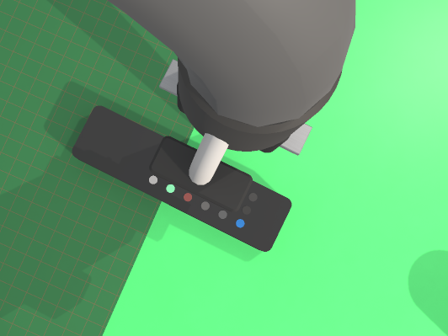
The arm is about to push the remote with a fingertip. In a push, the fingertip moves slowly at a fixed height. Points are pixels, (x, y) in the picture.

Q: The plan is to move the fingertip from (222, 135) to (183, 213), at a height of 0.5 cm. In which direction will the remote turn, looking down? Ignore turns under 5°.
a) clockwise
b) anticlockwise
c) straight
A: a
